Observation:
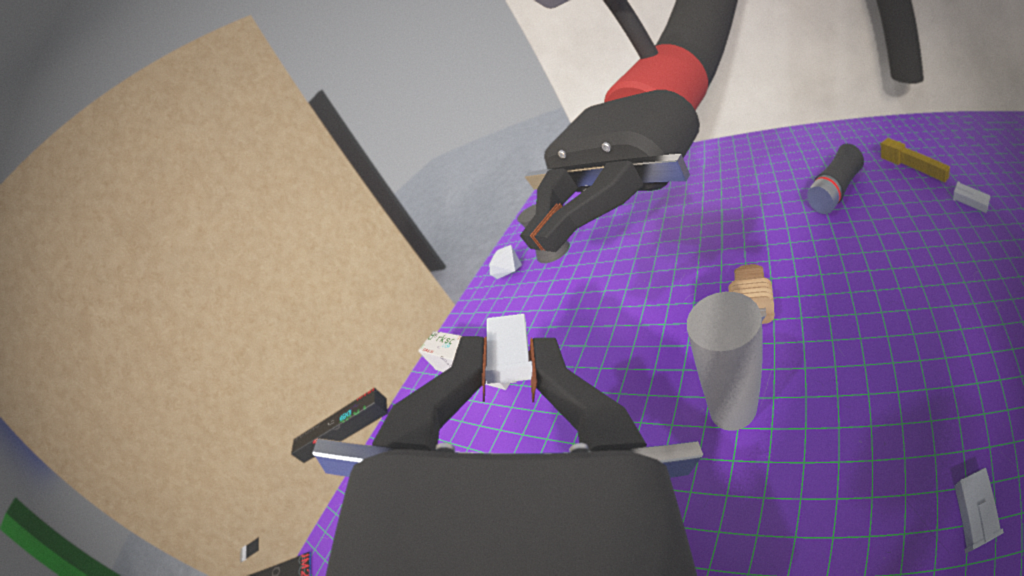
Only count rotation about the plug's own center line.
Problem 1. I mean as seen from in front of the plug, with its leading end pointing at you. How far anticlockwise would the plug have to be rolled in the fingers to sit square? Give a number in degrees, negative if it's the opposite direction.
+10
